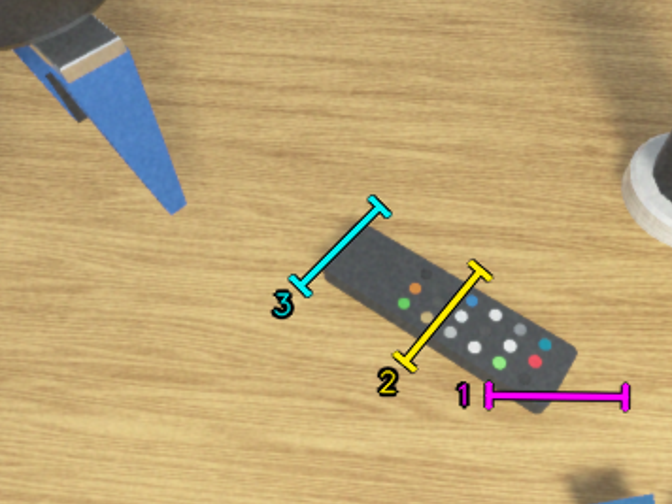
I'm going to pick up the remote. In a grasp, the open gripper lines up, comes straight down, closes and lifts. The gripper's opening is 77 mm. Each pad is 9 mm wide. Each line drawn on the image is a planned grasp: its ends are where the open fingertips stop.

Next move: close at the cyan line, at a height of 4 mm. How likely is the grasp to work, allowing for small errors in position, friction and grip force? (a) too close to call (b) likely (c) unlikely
c
